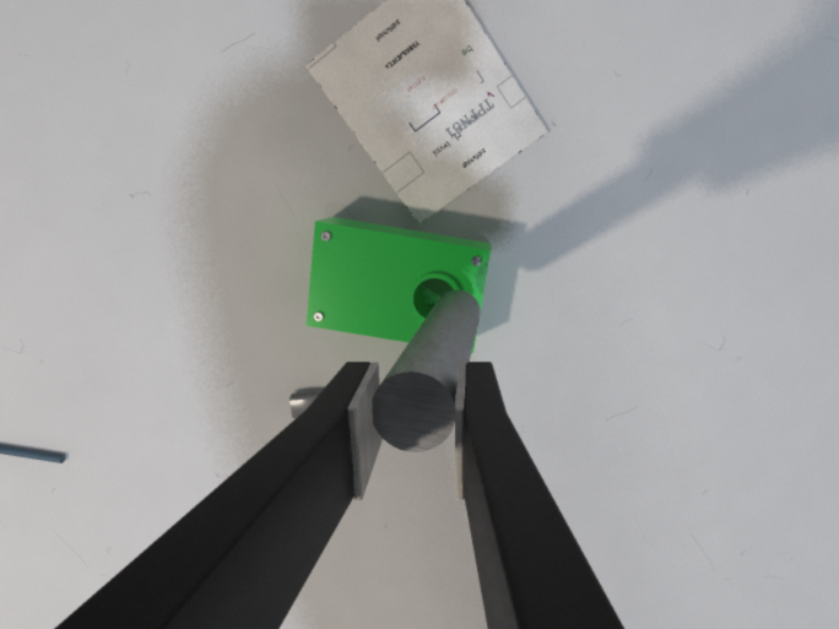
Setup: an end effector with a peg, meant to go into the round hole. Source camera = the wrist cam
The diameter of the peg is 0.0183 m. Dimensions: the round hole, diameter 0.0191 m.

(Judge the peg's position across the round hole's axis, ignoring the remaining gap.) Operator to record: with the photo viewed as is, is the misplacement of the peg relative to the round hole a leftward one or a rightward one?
Rightward

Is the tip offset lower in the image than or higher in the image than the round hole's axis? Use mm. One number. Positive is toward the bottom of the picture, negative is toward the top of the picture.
0.0

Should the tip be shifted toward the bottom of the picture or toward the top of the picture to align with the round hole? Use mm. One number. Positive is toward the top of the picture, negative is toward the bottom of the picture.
0.0

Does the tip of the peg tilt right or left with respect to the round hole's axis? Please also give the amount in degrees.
1.8° right

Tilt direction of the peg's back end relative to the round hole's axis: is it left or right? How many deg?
1.8° left

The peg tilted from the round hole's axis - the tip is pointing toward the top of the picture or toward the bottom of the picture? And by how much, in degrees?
1.9° down

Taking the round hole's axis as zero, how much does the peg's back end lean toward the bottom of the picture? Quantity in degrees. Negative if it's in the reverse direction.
-1.9
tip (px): [457, 312]
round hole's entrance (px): [434, 299]
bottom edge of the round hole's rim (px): [435, 320]
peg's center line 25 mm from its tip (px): [451, 326]
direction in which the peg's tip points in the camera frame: [0.06, -0.22, 0.97]
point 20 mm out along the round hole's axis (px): [430, 310]

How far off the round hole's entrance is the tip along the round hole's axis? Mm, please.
Hard to tell when looking along the axis: roughly 7 to 32 mm. A side view would help.
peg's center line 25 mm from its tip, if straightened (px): [453, 329]
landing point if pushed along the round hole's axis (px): [460, 299]
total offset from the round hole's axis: 11.3 mm
